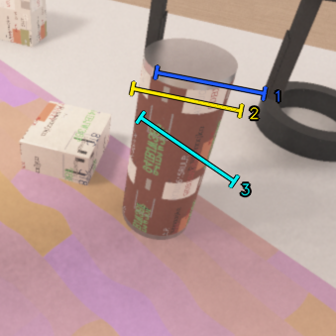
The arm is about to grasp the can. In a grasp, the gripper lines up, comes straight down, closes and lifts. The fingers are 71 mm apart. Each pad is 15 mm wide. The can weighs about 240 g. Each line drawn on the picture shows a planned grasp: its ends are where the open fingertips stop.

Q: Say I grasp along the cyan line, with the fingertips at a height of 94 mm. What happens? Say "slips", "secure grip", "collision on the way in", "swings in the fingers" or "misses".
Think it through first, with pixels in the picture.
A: Open fingertips: (140, 117) and (234, 181)
Way in: a finger hits the can at (157, 56).
Answer: collision on the way in
